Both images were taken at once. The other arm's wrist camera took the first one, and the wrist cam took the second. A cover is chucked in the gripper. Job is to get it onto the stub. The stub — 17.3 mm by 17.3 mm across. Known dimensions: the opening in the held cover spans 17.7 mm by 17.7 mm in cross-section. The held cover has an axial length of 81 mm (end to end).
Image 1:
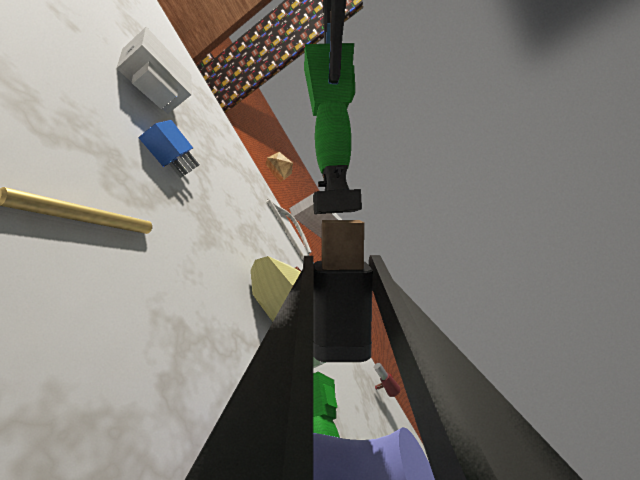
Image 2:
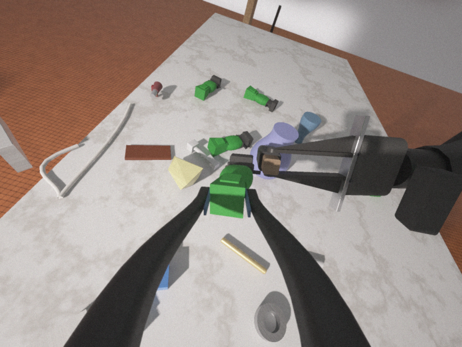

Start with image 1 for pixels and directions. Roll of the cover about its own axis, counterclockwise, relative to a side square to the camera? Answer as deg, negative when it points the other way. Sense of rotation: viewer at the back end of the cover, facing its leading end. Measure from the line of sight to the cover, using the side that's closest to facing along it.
7
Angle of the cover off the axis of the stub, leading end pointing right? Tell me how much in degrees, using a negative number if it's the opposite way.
4
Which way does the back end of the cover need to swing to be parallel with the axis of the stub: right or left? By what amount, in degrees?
4 degrees right
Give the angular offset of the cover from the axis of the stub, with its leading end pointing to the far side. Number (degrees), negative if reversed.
-5
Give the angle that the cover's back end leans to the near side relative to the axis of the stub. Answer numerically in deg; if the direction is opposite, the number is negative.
-5
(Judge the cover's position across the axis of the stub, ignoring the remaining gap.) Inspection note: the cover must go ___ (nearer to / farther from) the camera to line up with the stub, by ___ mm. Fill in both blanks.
Nearer to, 32 mm
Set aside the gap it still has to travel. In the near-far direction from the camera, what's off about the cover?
It's too far from the camera.
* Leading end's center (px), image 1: (336, 212)
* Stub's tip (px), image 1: (342, 221)
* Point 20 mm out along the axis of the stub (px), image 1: (342, 174)
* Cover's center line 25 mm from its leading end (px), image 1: (333, 164)
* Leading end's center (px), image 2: (241, 164)
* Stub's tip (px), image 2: (271, 167)
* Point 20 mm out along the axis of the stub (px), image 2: (273, 172)
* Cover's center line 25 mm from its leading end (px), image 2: (238, 172)
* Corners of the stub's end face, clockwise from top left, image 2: (264, 158), (281, 160), (278, 175), (262, 173)
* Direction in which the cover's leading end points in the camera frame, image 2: [0.20, -0.36, 0.91]
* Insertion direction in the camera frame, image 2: [0.09, -0.32, 0.94]
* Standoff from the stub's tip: 3 mm
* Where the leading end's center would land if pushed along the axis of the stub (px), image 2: (241, 163)
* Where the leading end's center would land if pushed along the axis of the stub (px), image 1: (336, 217)
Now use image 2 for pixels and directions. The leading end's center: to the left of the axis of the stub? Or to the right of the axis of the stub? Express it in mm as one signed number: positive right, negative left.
-31
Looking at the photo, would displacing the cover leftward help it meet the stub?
No
